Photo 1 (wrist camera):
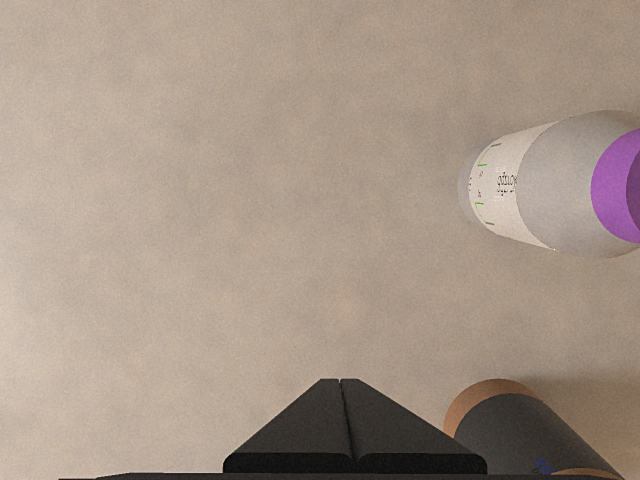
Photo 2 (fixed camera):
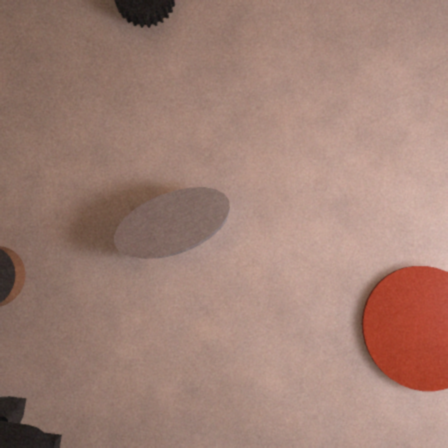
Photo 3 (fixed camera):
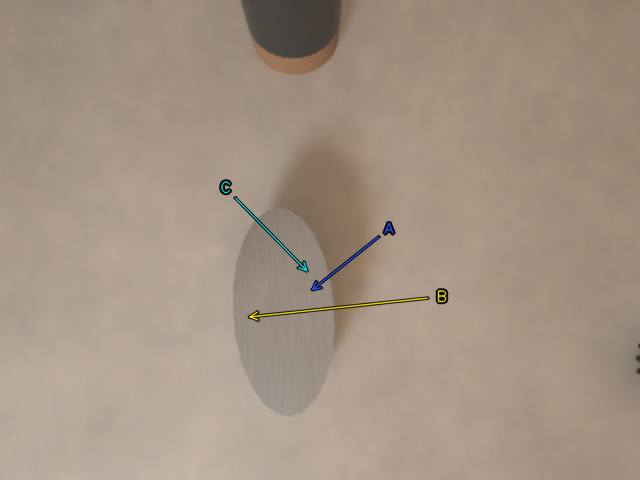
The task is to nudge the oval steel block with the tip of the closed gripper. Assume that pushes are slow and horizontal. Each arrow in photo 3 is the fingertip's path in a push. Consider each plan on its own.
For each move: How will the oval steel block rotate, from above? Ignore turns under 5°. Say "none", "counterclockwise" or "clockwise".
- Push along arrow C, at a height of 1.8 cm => clockwise
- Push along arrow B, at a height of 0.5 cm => clockwise
